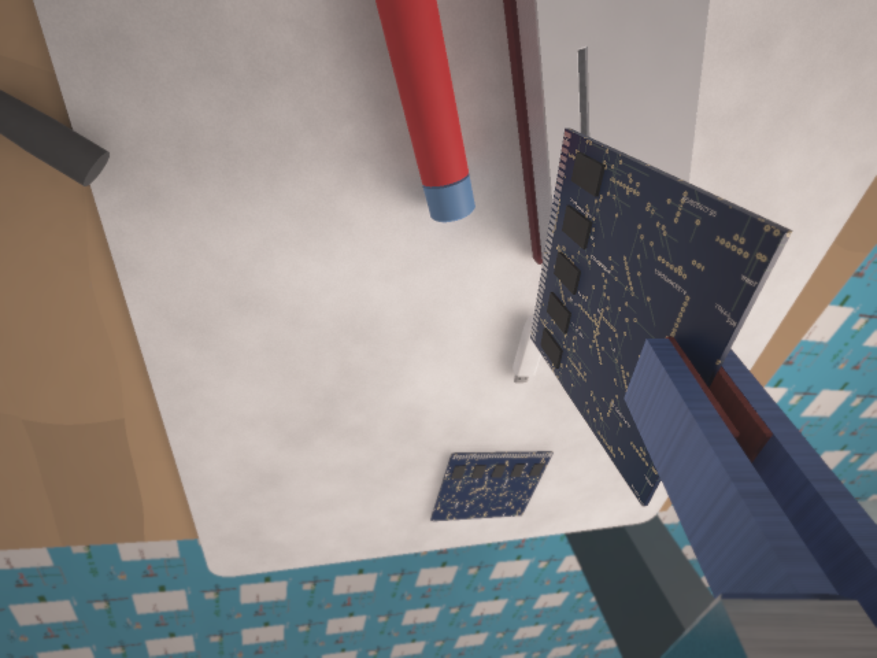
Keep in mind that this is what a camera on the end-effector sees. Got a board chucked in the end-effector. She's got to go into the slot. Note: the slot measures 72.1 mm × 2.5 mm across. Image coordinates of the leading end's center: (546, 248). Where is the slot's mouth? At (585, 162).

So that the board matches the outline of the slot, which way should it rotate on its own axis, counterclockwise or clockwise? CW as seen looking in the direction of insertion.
counterclockwise
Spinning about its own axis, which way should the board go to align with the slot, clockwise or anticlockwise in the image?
It should go anticlockwise.
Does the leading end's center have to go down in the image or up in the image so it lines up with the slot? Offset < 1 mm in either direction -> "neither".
up
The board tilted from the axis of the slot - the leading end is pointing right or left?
left
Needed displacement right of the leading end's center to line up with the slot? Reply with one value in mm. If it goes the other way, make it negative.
26.7
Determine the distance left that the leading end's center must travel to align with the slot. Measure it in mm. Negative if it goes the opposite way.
-26.7
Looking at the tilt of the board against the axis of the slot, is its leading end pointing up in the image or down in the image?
up
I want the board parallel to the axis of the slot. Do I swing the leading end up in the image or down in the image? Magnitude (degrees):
3° down
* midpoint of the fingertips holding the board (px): (668, 366)
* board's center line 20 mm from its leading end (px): (577, 279)
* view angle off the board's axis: 37°
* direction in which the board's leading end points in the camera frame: [-0.23, -0.58, 0.78]
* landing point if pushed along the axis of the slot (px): (512, 214)
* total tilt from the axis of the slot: 3°
